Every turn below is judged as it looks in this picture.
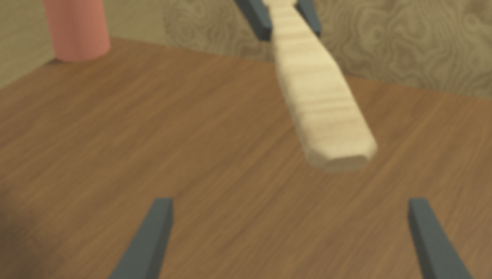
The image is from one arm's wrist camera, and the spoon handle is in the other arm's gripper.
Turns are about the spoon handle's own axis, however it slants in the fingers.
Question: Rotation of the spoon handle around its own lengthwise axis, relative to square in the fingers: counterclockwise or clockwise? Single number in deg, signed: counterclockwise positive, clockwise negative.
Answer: +14
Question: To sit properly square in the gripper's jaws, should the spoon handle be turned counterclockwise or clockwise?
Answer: Clockwise
